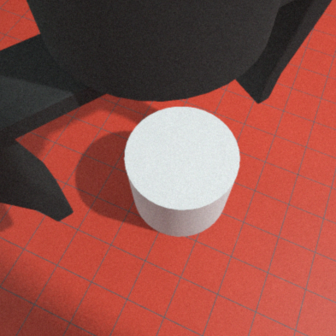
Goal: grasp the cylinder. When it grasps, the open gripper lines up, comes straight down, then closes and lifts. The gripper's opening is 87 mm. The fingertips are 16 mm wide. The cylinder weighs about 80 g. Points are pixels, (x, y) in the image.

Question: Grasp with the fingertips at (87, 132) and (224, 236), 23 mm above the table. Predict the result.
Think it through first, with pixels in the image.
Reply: Way in: clear.
The fingers overlap it by 21 mm from their tips.
Width at the pads: 49 mm
Once gripped, the pads press on it about 15° from head-on.
Weight: about 80 g
Center of mass: (181, 174), 12 mm horizontally from the middle of where it's gripped
The pads can hold that.
Answer: It's held firmly, and lifts cleanly.
